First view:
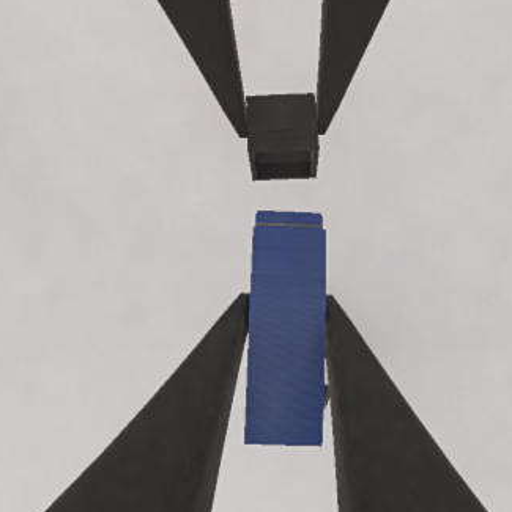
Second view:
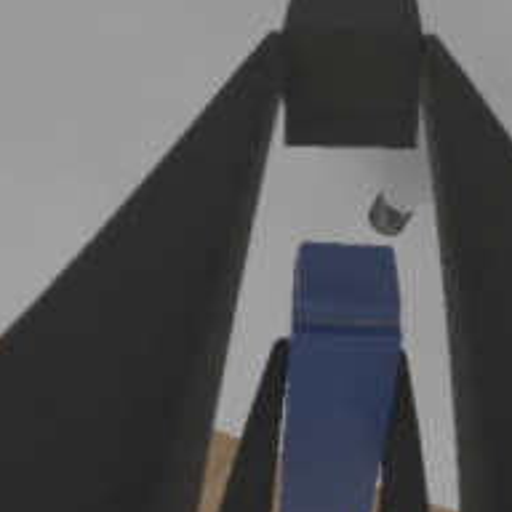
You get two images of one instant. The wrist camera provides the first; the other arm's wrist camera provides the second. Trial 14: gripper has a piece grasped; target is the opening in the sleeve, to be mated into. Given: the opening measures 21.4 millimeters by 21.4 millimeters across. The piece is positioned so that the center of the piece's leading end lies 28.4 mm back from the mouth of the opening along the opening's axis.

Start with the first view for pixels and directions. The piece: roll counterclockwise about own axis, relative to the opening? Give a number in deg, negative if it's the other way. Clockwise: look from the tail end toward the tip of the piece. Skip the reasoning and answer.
-3
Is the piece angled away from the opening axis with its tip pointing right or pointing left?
Right
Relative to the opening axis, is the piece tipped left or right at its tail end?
Left
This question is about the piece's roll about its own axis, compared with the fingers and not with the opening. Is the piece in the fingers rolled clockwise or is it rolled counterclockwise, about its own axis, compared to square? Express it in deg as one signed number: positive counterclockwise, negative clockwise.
-3
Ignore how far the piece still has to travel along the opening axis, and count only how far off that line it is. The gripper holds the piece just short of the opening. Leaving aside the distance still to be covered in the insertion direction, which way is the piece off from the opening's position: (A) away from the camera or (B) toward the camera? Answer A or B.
B
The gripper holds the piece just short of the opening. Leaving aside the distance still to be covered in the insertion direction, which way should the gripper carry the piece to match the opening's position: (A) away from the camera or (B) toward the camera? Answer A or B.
A
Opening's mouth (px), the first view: (284, 165)
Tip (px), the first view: (287, 223)
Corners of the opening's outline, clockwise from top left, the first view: (253, 152), (314, 150), (311, 176), (256, 178)
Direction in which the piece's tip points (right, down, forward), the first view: [0.04, -0.98, 0.18]
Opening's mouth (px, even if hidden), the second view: (351, 118)
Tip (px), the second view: (348, 270)
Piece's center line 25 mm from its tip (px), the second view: (338, 360)
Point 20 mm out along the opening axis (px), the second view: (350, 201)
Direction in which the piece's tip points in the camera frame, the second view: [0.05, -0.92, -0.40]
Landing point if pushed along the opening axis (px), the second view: (350, 150)
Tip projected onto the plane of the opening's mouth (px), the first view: (283, 147)
